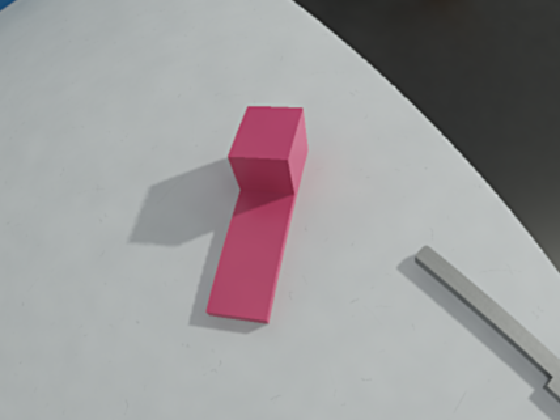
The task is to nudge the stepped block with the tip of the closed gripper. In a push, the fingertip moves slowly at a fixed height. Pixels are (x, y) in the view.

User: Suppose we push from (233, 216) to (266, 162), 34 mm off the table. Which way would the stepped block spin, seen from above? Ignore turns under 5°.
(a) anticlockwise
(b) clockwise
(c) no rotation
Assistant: c

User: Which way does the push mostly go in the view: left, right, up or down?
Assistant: up
